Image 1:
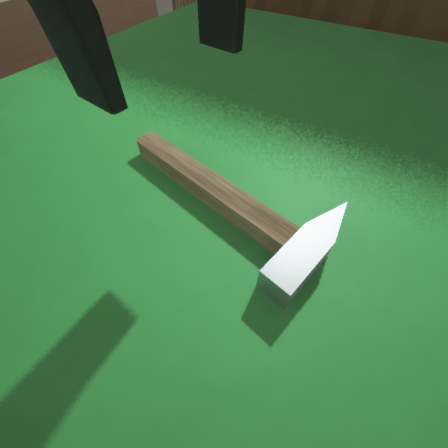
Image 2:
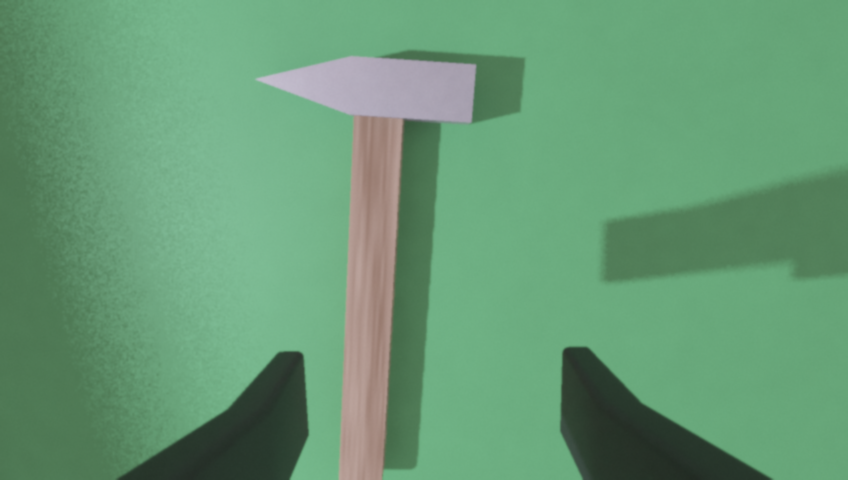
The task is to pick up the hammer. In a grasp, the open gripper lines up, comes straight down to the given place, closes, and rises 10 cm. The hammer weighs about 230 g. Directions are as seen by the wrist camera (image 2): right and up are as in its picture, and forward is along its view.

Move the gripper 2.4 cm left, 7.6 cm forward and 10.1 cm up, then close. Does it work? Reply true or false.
false

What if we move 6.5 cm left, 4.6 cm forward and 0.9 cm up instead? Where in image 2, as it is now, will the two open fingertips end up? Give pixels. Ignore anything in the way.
(140, 326) and (326, 323)

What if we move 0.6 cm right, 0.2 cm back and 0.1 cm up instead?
(330, 394) and (589, 390)
